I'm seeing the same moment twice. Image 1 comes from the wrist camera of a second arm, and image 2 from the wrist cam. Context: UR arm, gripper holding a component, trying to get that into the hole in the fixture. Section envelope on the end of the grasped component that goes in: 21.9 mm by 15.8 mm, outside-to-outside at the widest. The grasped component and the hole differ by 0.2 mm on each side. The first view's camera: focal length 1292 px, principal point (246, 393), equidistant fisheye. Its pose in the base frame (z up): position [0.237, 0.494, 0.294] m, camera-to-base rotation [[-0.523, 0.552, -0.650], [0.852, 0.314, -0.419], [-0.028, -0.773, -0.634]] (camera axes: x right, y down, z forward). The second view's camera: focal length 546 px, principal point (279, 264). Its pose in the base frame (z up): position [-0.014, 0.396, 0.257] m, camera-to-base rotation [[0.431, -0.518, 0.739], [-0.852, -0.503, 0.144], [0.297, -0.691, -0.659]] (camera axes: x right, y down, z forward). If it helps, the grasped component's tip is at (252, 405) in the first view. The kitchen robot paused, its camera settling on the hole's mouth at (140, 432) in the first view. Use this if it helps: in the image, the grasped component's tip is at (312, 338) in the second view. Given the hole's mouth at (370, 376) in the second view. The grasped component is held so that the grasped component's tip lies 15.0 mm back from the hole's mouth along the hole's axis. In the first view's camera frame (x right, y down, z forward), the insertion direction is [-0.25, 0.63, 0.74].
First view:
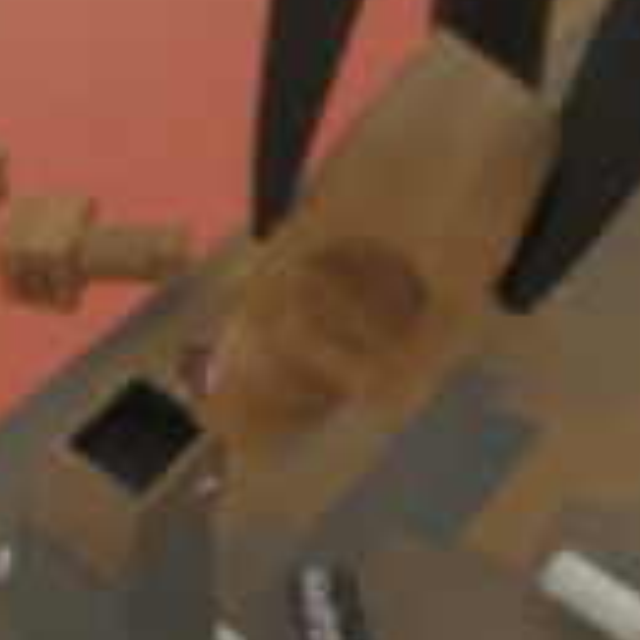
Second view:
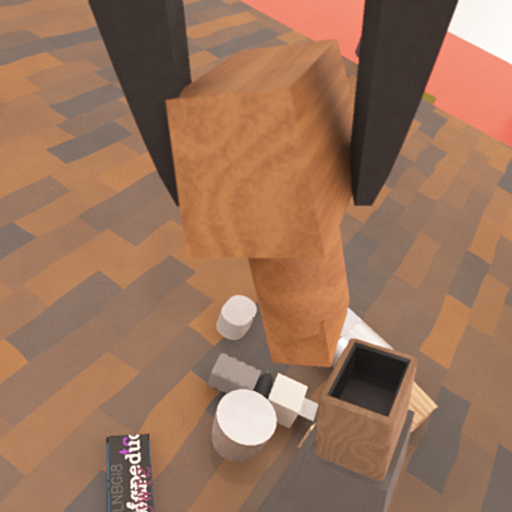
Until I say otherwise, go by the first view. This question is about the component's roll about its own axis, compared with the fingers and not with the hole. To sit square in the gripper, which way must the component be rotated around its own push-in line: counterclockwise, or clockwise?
It must be rotated counterclockwise, by 18 degrees.
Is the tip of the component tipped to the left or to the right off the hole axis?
Left
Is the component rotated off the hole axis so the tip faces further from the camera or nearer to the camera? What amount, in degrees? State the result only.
Further, 2°
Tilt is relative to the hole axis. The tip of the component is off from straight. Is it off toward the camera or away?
away
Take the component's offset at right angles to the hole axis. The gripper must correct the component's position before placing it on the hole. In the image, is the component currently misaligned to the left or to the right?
To the right
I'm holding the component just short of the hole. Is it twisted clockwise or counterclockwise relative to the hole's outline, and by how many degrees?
Counterclockwise, 9 degrees.
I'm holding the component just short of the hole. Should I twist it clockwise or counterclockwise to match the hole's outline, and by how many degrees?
Clockwise, 9 degrees.
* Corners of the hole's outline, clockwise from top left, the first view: (69, 443), (140, 376), (208, 422), (140, 493)
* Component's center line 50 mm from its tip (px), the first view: (391, 231)
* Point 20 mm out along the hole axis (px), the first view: (162, 362)
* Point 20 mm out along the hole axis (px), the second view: (377, 324)
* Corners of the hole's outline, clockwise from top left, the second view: (356, 344), (407, 360), (386, 413), (330, 394)
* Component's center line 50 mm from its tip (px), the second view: (279, 168)
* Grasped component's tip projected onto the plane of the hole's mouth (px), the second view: (310, 377)
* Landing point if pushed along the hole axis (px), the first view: (231, 455)
